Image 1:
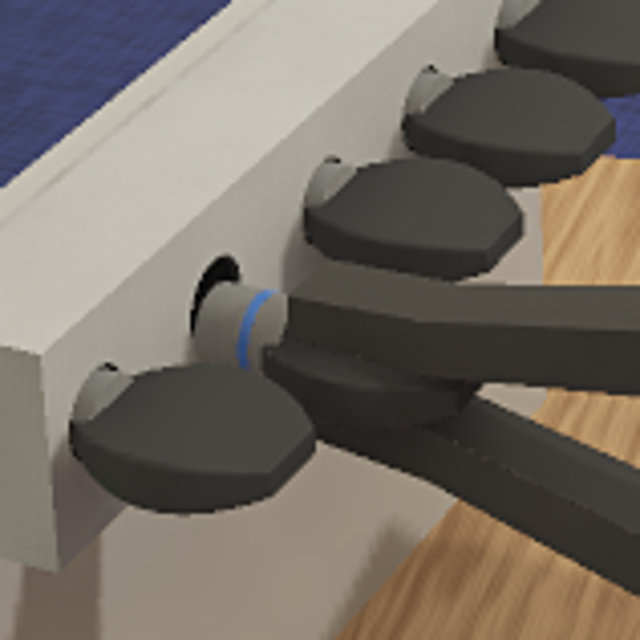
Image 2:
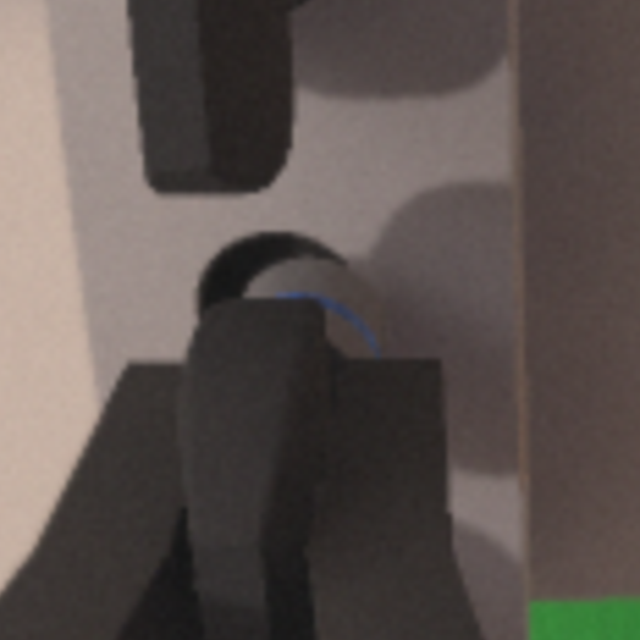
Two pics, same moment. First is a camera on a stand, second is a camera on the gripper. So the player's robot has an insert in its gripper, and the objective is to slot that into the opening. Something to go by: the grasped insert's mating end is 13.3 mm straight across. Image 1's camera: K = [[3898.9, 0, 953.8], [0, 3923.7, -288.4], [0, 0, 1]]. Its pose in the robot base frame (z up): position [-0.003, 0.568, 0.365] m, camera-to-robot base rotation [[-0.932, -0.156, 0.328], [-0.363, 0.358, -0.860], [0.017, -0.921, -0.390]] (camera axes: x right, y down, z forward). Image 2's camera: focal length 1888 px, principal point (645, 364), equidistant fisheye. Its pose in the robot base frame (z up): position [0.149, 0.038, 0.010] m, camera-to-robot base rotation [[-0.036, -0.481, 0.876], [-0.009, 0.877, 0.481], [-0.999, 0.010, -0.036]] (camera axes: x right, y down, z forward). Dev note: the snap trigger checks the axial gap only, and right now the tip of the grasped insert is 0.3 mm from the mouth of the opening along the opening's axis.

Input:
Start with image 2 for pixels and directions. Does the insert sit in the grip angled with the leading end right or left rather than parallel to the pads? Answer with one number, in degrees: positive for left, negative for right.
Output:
0
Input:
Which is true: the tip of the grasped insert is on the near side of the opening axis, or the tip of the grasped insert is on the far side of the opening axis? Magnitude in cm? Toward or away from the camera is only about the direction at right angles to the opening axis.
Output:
0.0 cm
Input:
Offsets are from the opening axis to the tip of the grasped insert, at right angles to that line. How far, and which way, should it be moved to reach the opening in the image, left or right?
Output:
3 mm left
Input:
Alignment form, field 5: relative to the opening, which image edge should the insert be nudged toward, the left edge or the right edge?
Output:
Left edge
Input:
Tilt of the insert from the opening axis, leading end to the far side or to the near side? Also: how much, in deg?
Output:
Far side, 1°
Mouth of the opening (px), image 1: (215, 302)
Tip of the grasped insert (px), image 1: (214, 322)
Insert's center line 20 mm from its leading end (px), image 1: (326, 347)
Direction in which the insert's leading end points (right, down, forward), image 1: [-0.94, -0.15, 0.30]
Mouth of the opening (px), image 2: (280, 309)
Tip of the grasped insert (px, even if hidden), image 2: (313, 323)
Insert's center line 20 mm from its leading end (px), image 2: (284, 437)
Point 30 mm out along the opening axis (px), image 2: (226, 496)
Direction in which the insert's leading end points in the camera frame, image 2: [-0.04, -0.46, 0.89]
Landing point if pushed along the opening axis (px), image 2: (313, 322)
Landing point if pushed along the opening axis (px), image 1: (212, 321)
